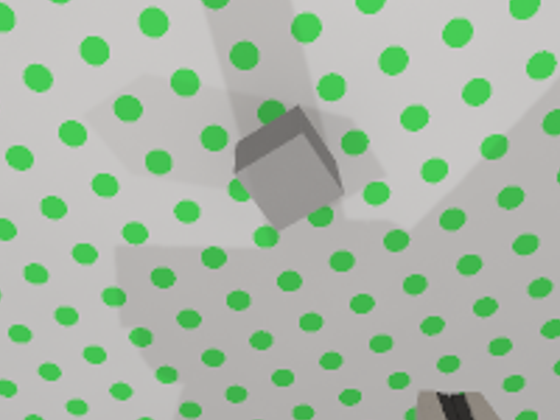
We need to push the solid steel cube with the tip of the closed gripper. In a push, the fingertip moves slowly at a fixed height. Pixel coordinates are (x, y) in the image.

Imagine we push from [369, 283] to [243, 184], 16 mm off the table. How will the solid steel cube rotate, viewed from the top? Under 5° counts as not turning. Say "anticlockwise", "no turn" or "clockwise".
clockwise
